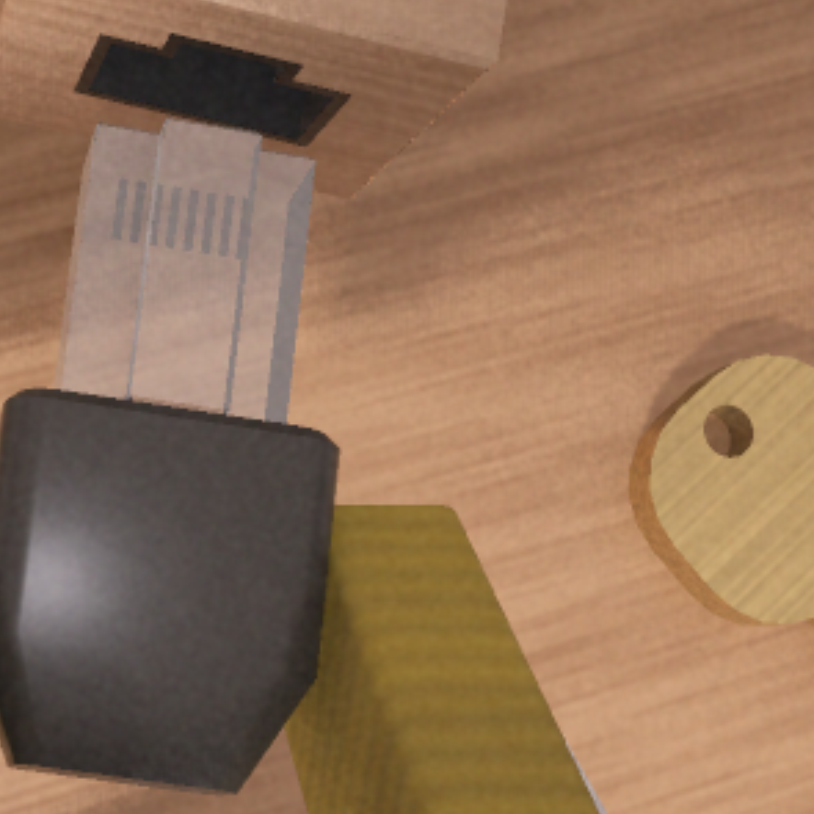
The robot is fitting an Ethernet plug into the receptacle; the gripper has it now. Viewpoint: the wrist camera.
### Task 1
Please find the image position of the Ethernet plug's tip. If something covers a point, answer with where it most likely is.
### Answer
(196, 159)
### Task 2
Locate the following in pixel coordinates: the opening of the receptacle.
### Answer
(208, 92)
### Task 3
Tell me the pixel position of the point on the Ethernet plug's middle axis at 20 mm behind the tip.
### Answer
(151, 524)
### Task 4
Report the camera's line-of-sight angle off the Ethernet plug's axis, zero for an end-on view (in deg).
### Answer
69
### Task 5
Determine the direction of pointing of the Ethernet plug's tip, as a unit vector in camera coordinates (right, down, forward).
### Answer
[0.13, -0.97, 0.19]
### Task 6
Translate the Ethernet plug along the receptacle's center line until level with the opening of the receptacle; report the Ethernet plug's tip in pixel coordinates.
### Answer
(209, 91)
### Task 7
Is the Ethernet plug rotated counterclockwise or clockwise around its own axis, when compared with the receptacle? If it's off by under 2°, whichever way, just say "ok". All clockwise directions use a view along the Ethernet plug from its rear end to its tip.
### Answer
counterclockwise
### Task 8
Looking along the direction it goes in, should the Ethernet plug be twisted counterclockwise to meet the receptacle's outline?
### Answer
No.
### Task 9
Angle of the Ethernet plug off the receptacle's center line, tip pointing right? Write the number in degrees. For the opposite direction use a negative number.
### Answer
-3
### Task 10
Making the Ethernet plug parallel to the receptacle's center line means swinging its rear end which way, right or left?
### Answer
left
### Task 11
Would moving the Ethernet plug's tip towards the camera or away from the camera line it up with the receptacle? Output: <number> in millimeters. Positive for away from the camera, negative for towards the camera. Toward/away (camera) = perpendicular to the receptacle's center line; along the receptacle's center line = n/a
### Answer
0.2
